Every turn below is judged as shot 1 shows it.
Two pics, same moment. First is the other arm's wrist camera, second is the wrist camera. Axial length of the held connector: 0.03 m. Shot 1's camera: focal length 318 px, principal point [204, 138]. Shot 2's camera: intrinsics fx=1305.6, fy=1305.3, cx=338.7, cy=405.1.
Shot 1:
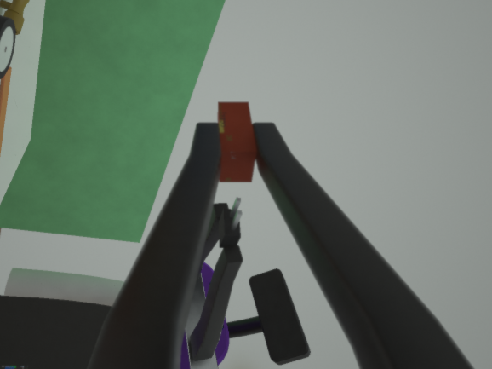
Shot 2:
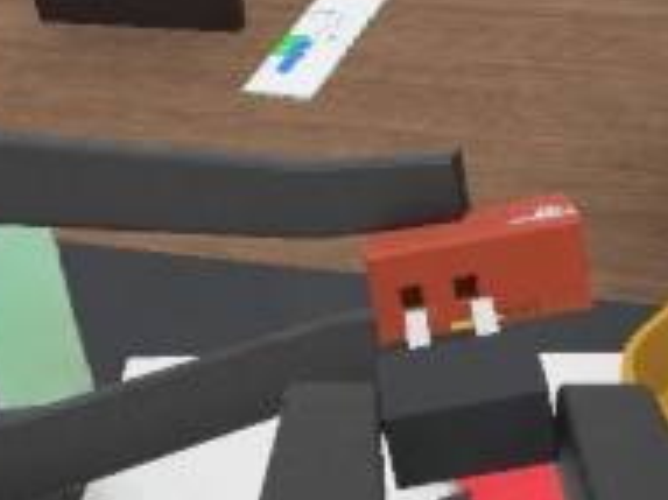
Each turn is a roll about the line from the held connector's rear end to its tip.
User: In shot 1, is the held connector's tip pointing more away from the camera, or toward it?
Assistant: toward
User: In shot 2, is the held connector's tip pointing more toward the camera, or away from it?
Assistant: away
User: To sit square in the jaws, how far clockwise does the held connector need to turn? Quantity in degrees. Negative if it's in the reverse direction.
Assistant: -11.8
